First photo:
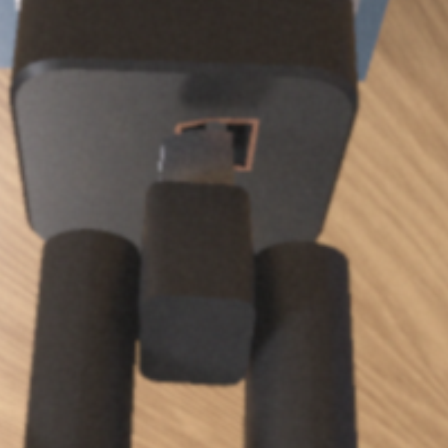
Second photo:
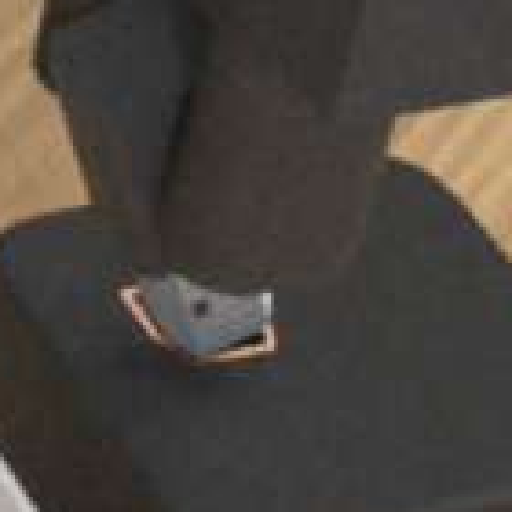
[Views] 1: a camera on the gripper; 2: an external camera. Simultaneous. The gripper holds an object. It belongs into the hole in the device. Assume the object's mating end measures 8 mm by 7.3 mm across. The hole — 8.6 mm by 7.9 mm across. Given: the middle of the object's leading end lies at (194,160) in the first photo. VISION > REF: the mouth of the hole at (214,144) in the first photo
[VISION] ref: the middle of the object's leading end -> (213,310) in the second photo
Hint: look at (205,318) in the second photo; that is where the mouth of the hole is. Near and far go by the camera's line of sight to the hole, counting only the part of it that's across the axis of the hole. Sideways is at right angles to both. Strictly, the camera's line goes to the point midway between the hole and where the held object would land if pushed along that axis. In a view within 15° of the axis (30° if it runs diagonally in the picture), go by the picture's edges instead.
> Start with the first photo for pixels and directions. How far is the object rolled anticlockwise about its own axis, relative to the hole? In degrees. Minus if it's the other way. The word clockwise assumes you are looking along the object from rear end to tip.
-2

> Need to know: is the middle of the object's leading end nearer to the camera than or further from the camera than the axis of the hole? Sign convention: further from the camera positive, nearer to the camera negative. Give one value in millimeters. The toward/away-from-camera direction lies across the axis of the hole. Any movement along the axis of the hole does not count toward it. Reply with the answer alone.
-1

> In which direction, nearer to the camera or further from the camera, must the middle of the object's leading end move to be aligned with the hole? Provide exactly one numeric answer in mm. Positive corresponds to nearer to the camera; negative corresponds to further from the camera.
-1

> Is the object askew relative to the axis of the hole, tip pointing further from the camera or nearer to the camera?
further

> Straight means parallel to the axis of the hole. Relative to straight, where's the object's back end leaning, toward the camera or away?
It's leaning toward the camera.

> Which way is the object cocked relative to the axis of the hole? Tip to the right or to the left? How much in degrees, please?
left, 1°
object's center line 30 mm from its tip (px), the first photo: (195,341)
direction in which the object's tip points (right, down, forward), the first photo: [0.05, -0.63, 0.77]
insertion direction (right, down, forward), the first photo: [0.05, -0.89, 0.46]
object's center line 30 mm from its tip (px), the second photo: (139,51)
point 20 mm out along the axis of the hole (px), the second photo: (261,115)
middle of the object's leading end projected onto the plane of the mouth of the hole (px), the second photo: (204,341)
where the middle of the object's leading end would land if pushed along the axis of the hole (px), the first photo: (194,136)

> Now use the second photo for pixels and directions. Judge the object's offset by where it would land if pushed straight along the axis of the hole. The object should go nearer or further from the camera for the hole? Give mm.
Further, 3 mm.

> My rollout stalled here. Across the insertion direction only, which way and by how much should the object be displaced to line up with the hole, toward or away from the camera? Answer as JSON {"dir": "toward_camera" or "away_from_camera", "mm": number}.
{"dir": "away_from_camera", "mm": 3}
